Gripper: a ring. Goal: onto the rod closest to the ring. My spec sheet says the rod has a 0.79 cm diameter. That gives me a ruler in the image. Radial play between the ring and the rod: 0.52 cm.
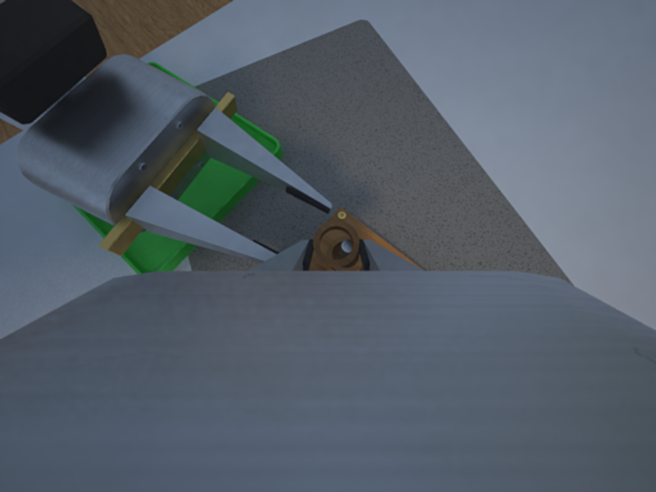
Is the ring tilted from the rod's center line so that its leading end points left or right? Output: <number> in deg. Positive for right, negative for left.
1
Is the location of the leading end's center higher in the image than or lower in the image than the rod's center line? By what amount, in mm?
0.8 mm lower
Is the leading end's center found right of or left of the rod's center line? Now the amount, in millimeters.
7.1 mm left
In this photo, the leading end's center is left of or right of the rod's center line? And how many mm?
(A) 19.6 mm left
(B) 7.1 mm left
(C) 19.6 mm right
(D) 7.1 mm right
B
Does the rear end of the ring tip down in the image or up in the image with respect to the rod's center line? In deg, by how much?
4 deg down
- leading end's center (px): [336, 245]
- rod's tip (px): [348, 245]
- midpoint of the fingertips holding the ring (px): [336, 243]
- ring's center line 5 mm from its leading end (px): [336, 243]
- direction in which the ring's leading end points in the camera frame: [0.00, 0.18, 0.98]
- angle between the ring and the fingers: 28 deg
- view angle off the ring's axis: 10 deg
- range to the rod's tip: 16.0 cm
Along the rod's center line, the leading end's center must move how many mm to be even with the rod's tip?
Hard to tell from nearly end-on: about 0 to 8 mm. A look from the side would settle it.
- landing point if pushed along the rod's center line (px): [336, 247]
